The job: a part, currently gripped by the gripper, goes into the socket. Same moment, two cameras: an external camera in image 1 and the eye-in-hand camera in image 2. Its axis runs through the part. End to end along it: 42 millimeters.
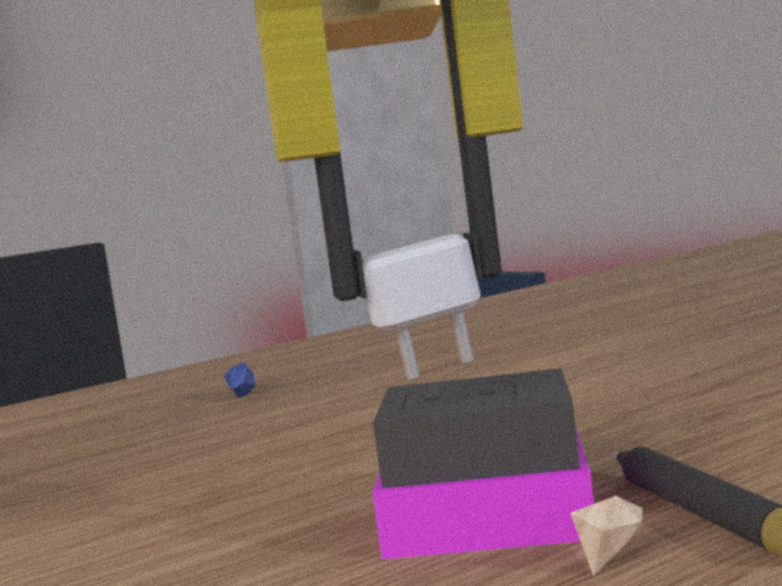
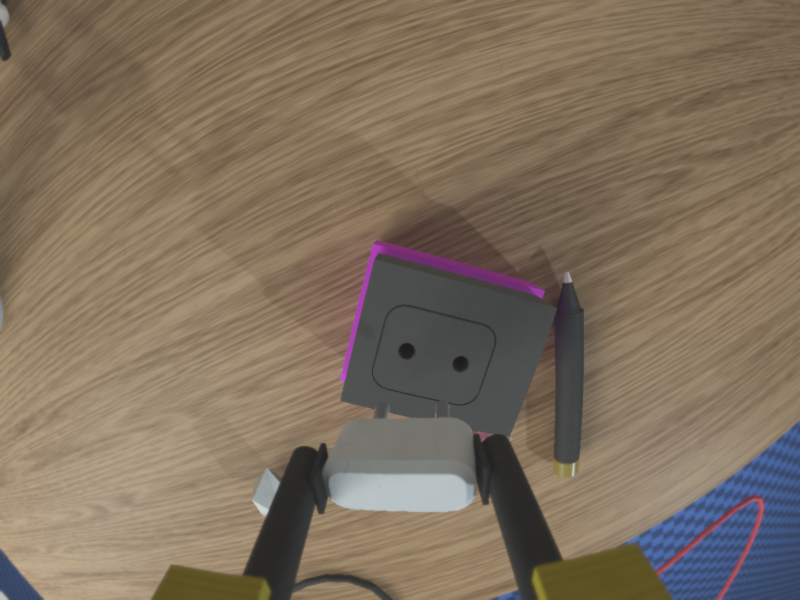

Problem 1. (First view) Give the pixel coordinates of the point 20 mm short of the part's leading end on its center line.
x=426, y=312

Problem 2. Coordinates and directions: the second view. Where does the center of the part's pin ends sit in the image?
x=412, y=406

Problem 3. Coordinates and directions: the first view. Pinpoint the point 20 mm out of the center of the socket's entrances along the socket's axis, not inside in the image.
x=452, y=338

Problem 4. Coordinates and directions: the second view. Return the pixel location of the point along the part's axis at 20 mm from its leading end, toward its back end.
x=406, y=441

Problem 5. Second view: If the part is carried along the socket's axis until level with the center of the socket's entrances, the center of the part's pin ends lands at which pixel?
x=411, y=390

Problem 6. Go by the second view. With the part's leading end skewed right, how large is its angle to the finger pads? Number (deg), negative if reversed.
7

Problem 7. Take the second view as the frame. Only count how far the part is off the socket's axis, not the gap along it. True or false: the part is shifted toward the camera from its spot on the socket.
False

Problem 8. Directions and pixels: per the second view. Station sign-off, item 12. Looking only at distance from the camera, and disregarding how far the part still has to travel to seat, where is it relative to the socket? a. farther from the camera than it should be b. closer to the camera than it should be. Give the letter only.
a

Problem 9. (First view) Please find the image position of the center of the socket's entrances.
x=459, y=396

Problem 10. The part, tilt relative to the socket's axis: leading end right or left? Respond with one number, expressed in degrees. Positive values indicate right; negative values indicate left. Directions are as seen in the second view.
7

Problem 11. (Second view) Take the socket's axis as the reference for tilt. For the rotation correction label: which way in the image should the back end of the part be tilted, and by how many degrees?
Right, 7°

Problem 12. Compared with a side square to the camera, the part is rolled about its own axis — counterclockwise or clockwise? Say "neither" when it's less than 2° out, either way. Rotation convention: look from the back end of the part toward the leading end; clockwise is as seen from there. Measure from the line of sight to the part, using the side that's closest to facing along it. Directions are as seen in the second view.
Counterclockwise

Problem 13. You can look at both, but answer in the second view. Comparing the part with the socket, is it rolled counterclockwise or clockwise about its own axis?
Counterclockwise

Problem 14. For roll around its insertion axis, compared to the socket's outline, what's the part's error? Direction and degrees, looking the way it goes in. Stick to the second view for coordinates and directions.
Counterclockwise 19°

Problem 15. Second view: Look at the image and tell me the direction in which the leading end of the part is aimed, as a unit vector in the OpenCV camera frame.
[0.10, -0.24, 0.97]

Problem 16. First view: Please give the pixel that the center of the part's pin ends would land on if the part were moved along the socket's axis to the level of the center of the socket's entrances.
x=445, y=406

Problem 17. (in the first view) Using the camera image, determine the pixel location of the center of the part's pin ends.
x=440, y=370

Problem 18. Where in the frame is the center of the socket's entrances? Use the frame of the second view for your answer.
x=434, y=357

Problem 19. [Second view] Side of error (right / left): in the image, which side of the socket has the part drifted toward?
Left

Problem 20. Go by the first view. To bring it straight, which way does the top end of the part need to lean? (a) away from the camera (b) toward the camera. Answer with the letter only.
a

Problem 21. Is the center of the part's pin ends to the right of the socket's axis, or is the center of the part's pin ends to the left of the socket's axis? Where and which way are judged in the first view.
Left

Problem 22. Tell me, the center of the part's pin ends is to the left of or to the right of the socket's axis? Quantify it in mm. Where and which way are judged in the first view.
5.0 mm left
